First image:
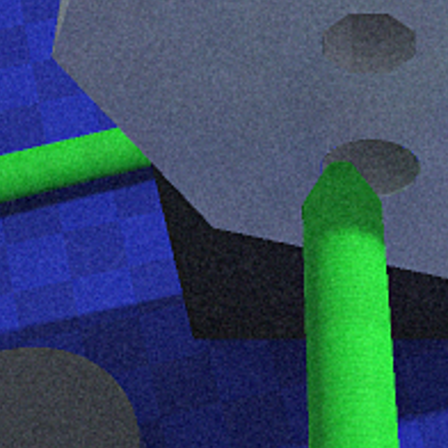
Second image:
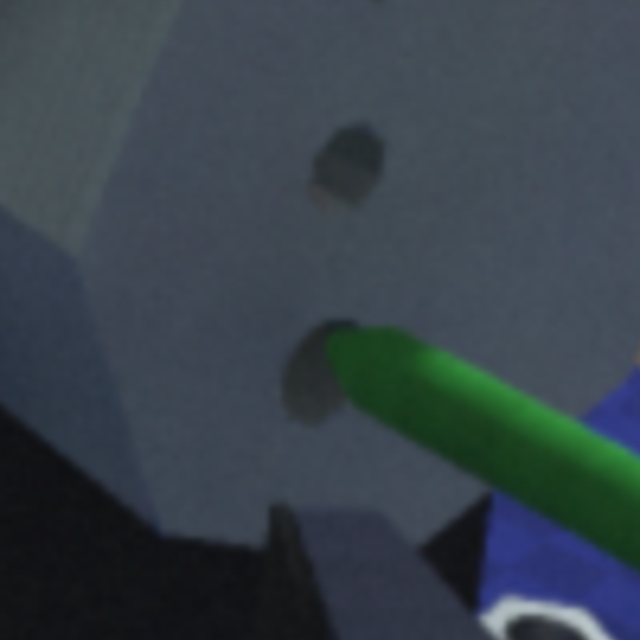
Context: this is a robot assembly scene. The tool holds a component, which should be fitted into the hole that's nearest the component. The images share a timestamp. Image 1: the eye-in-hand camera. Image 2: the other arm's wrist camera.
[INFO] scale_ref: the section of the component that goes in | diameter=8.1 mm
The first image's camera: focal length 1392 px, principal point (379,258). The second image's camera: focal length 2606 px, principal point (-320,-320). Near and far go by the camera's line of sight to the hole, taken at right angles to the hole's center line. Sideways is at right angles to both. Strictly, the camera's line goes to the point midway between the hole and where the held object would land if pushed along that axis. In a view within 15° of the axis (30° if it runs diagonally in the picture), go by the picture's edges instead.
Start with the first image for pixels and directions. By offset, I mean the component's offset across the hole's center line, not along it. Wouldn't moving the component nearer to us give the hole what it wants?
No
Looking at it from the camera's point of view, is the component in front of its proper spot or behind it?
front
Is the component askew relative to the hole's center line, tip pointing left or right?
left
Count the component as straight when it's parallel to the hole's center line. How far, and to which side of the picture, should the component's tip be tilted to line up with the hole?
3° to the right
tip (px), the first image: (340,169)
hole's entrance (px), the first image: (370,169)
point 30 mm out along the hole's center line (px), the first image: (369,423)
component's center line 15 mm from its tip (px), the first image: (346,293)
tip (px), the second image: (337,346)
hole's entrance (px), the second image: (325,373)
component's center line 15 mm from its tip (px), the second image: (468,419)
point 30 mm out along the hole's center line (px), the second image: (578,543)
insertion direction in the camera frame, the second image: [-0.49, -0.24, 0.84]
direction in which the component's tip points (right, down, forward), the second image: [-0.54, -0.21, 0.82]
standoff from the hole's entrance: 4.0 mm
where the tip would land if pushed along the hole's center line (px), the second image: (306,325)
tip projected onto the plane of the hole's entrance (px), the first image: (340,138)
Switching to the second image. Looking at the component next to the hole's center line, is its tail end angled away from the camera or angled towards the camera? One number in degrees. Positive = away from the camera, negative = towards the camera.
1
